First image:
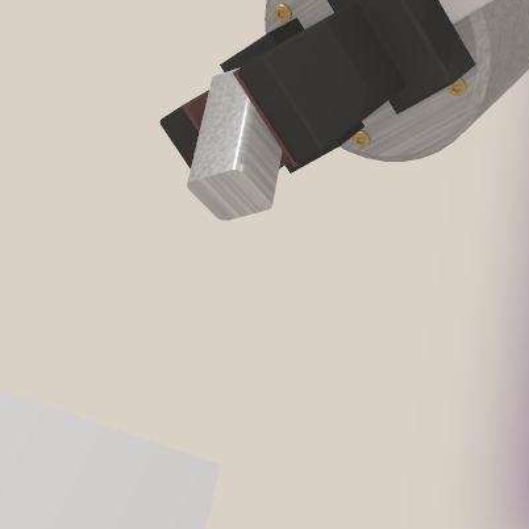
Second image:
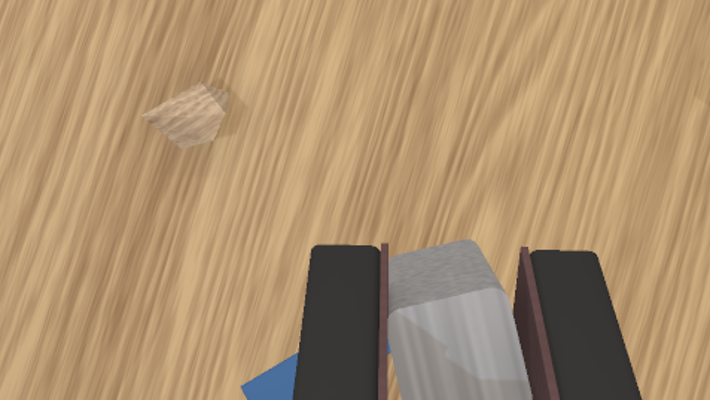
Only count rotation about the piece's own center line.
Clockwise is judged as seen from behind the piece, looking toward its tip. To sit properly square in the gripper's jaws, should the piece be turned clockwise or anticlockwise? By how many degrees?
14° clockwise
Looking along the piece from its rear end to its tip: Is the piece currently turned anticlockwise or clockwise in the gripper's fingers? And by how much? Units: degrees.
14° anticlockwise
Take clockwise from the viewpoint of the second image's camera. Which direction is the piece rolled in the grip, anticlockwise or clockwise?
Anticlockwise
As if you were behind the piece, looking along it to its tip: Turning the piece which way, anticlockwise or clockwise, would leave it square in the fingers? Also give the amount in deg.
14° clockwise
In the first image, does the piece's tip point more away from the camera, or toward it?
Toward
